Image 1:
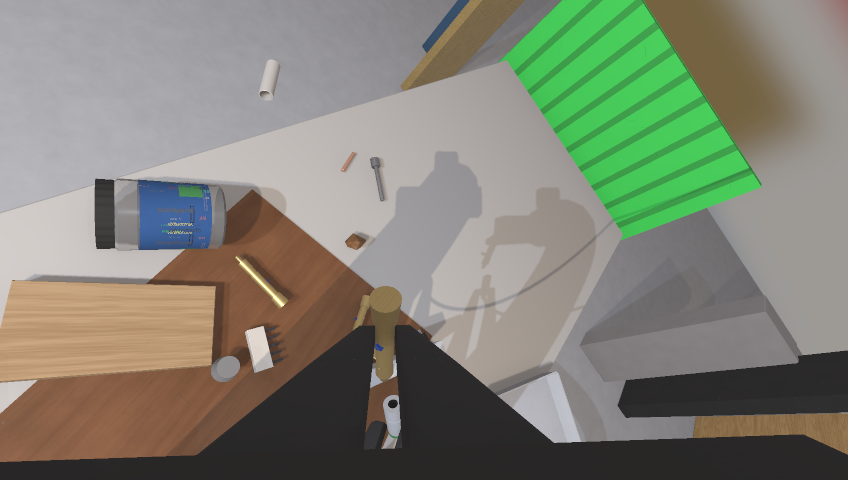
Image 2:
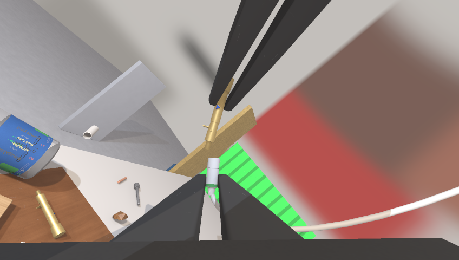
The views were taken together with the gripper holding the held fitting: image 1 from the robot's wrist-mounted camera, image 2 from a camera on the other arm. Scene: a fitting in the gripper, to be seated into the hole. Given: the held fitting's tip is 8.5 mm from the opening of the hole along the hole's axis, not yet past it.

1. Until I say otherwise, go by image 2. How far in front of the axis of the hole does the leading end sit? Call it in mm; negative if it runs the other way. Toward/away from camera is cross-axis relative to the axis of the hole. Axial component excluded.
-8
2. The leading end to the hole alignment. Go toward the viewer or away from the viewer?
toward
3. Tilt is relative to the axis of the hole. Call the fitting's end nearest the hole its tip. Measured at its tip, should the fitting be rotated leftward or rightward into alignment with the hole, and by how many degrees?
Rightward, 11.1°
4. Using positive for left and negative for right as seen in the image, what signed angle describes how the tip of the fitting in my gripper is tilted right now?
11.1°
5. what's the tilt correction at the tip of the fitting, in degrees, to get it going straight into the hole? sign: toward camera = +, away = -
+8.9°
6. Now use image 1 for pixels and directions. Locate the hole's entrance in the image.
(392, 403)
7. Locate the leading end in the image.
(384, 377)
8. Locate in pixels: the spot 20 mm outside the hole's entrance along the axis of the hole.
(388, 378)
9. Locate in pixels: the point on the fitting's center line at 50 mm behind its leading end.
(385, 325)
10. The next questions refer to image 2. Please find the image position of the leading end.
(206, 149)
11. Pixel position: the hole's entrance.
(213, 158)
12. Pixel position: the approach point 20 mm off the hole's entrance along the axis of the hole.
(215, 135)
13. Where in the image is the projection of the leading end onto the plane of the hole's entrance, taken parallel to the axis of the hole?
(206, 158)
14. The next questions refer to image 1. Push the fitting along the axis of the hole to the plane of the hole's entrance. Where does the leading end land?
(386, 387)
